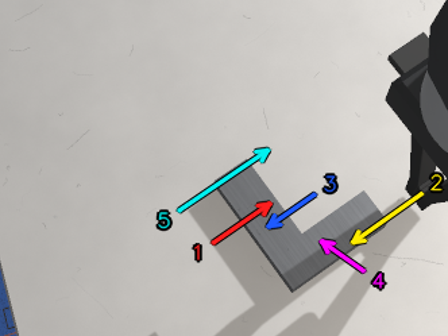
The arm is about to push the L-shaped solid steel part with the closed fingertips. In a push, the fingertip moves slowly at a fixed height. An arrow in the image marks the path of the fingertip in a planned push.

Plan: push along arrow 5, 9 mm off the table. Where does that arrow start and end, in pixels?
From (179, 210) to (267, 150)

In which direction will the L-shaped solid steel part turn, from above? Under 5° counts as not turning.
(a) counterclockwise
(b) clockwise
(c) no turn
b
